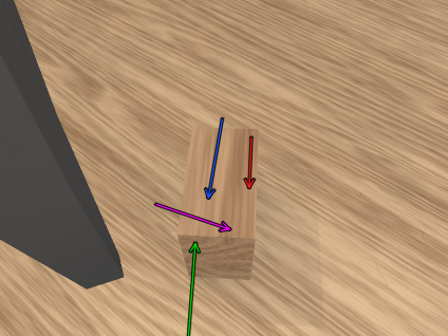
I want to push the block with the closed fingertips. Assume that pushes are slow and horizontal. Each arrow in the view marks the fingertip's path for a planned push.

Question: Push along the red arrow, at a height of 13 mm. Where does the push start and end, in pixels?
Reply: From (251, 137) to (249, 187)

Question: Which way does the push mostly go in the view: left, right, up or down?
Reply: down

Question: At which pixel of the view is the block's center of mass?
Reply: (222, 206)

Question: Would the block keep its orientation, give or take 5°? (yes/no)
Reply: no
